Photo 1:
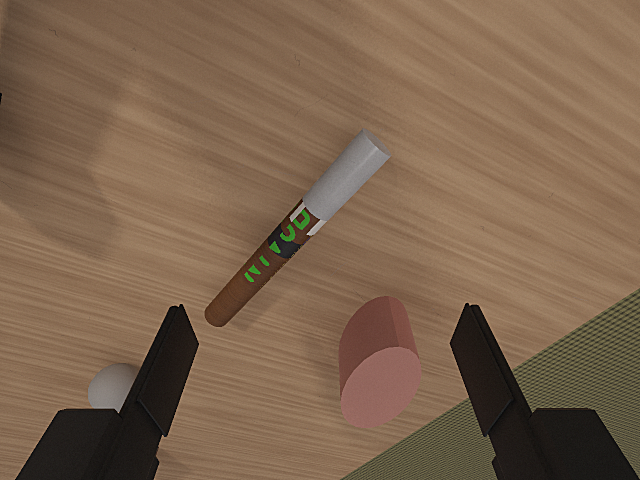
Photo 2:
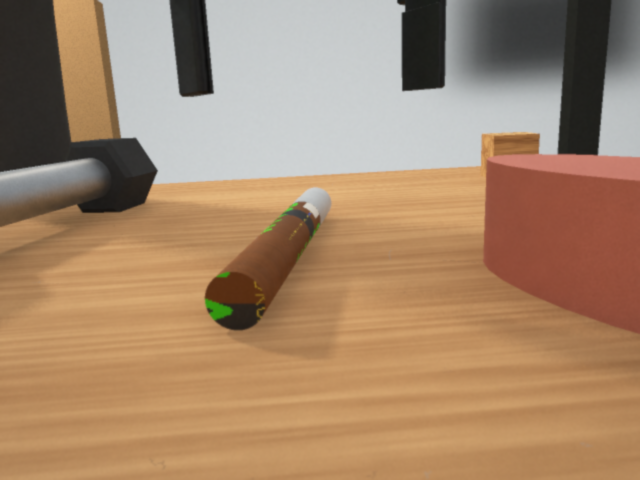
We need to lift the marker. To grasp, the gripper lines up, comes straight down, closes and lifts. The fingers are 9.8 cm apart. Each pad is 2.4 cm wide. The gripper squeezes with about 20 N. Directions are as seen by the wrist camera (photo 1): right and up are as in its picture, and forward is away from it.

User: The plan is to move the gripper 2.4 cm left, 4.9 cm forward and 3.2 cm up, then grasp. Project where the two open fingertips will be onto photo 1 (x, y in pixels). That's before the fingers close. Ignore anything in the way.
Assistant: [184, 238] and [371, 237]

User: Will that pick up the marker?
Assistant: Yes
